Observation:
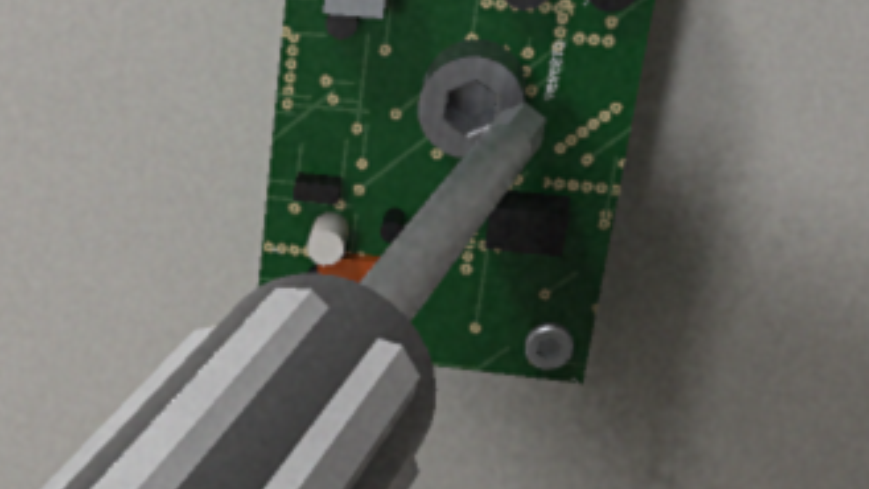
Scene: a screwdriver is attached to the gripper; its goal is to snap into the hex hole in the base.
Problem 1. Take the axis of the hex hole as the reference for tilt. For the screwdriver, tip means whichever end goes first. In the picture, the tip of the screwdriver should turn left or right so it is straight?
left
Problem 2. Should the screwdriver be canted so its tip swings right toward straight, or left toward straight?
Left
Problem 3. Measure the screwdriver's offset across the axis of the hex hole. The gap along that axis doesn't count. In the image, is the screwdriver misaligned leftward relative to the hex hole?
No
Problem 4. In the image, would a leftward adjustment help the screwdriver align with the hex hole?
Yes
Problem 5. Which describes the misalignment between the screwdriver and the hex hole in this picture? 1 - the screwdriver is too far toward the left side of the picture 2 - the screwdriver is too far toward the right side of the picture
2
